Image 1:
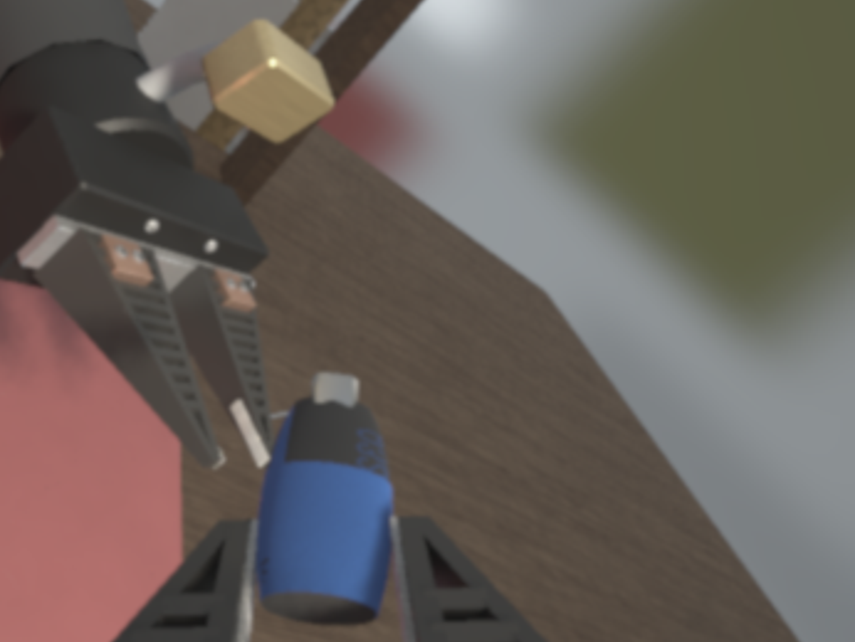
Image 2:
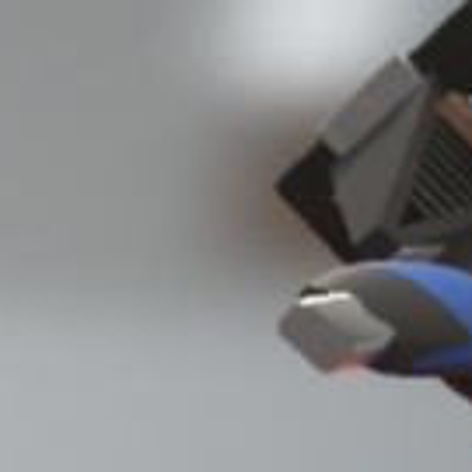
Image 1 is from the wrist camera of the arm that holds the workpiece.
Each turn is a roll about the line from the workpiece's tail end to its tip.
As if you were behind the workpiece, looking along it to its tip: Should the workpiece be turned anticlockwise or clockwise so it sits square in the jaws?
anticlockwise
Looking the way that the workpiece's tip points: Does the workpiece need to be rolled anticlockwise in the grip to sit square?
yes
